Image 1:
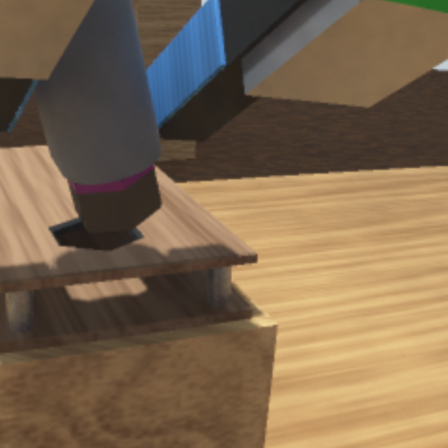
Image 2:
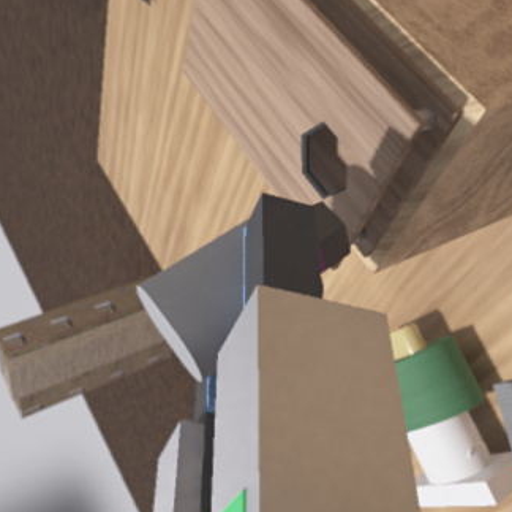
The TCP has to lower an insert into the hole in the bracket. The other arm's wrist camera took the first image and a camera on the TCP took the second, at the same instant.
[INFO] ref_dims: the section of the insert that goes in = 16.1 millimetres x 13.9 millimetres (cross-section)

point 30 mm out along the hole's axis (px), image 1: (96, 86)
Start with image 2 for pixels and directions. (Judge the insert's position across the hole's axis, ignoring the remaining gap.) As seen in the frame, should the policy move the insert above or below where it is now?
Above
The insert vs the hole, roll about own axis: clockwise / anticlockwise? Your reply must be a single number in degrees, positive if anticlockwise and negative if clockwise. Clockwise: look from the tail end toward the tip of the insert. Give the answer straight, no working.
0
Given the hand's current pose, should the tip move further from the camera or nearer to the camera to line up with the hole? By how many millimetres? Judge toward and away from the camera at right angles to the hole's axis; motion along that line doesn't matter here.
10 mm further
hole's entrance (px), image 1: (95, 232)
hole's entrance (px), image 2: (323, 161)
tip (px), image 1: (119, 211)
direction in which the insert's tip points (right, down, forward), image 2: [0.80, -0.53, 0.28]
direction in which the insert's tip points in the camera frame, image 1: [0.18, 0.84, 0.51]
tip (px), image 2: (330, 228)
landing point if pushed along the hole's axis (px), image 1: (118, 269)
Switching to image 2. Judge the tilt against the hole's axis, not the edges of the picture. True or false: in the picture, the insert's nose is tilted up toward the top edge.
True
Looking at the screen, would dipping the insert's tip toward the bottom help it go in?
Yes
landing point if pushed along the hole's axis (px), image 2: (365, 216)
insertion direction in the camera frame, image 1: [-0.03, 0.93, 0.36]
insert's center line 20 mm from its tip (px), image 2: (262, 272)
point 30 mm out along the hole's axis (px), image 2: (223, 189)
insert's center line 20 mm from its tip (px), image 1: (94, 108)
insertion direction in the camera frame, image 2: [0.82, -0.32, 0.47]
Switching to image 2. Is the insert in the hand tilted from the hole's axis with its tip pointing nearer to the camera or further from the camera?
nearer
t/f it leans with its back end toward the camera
false
